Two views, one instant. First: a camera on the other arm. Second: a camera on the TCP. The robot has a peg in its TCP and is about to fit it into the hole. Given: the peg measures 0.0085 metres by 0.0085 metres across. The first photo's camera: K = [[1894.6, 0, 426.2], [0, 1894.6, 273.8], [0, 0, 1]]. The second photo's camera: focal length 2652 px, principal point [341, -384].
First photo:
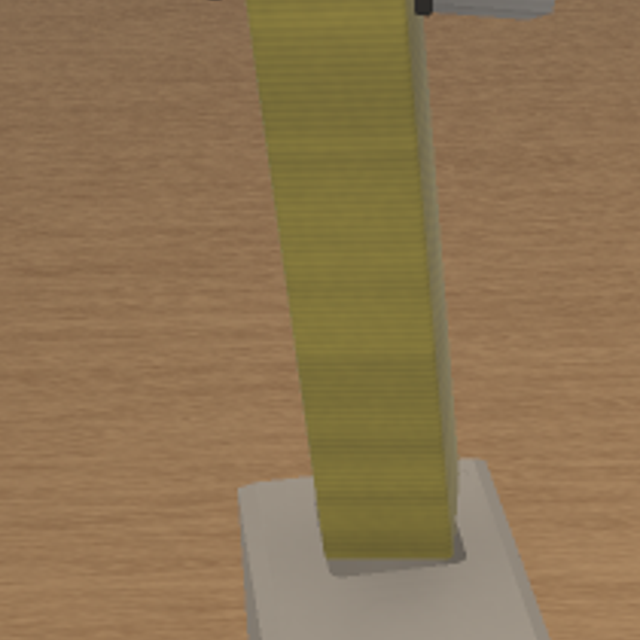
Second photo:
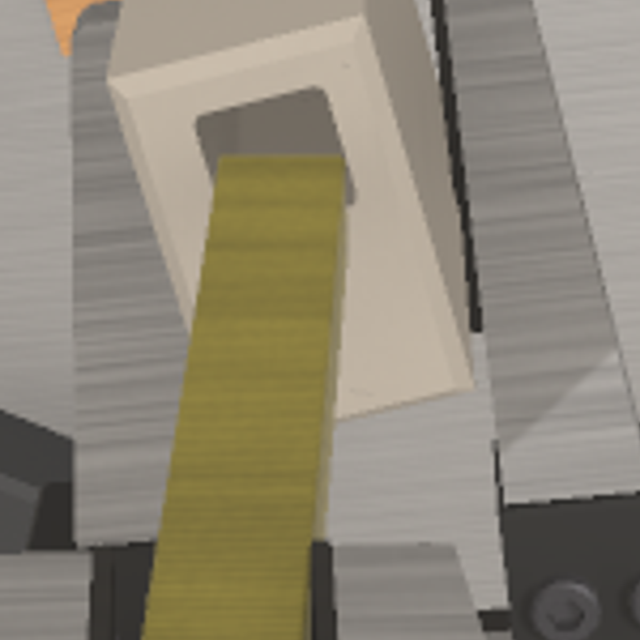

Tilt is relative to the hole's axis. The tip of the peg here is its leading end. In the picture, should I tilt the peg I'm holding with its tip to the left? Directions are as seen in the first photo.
Yes
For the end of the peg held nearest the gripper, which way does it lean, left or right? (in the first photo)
left
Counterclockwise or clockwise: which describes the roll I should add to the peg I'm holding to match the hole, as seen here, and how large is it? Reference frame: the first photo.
Counterclockwise, 14°.
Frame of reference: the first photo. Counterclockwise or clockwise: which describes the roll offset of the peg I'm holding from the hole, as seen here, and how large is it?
Clockwise, 14°.
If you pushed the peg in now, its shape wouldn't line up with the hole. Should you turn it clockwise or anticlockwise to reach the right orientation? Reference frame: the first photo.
Turn it anticlockwise.
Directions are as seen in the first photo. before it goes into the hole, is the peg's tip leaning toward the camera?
no
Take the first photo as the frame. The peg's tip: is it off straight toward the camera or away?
Away, by 7°.
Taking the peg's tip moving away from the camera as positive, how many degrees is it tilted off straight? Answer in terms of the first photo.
7°
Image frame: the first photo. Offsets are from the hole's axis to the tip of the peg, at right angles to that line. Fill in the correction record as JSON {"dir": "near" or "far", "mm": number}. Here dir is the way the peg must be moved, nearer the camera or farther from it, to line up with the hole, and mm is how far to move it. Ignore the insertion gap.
{"dir": "far", "mm": 2}
